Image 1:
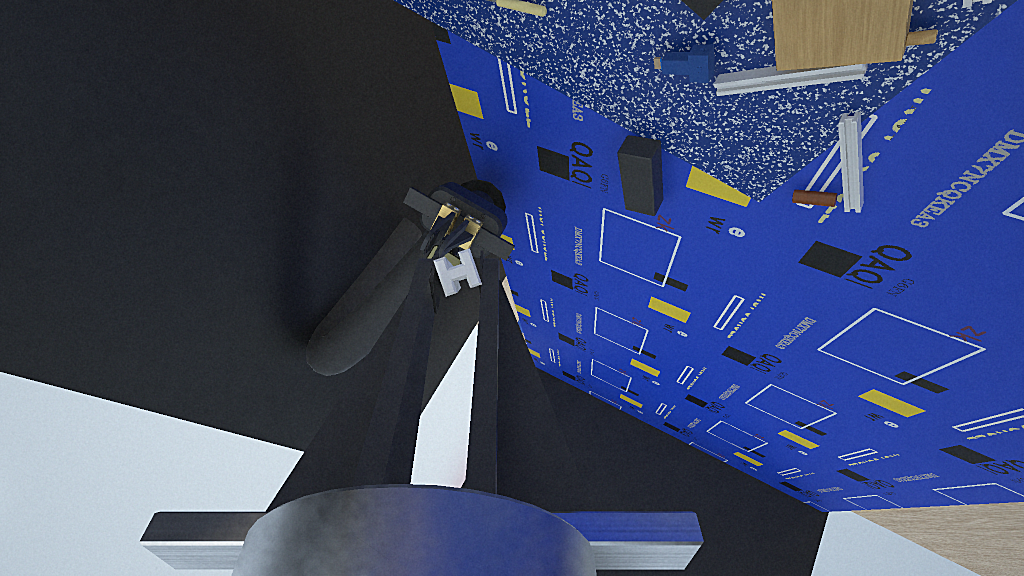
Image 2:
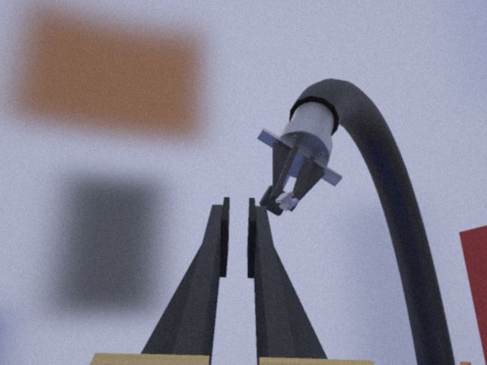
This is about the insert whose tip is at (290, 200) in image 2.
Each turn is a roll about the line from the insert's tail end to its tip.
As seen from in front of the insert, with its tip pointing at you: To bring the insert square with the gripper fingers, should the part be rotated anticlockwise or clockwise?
Anticlockwise
